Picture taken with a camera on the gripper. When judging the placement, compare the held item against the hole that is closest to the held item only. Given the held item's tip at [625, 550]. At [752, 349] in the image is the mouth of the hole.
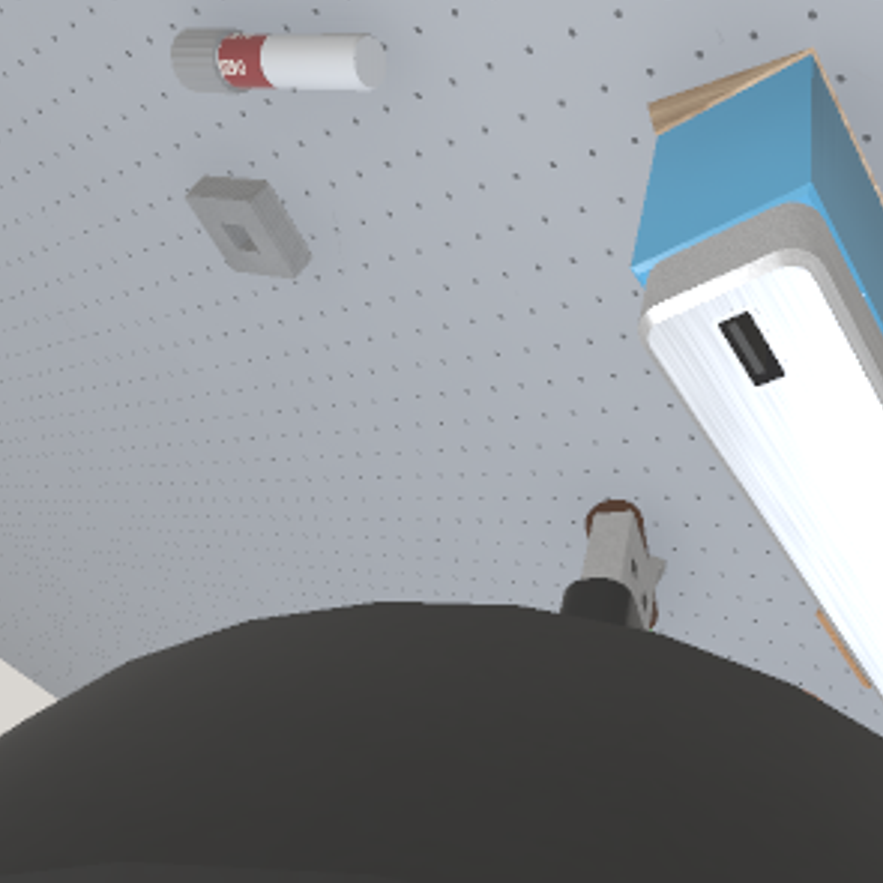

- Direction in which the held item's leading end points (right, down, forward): [0.14, -0.71, 0.69]

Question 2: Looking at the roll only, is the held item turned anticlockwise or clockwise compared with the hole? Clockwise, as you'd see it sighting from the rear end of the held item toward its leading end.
Clockwise

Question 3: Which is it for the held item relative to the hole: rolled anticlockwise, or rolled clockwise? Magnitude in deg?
Clockwise, 18 degrees
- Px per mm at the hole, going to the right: 6.9
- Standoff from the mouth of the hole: 48.5 mm
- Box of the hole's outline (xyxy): [716, 310, 786, 387]
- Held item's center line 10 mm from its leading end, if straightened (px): [615, 616]

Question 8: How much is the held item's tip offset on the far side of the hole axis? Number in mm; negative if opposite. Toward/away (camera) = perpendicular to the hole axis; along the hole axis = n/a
-5.7

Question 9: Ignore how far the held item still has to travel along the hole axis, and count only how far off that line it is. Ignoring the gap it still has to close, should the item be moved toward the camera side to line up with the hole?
No
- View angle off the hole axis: 35 degrees
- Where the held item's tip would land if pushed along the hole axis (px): [664, 307]
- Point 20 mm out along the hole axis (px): [746, 438]

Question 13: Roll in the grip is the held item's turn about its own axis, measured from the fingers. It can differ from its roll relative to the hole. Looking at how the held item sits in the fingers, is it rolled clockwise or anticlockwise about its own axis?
Anticlockwise
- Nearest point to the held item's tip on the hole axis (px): [736, 596]
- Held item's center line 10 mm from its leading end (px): [614, 615]
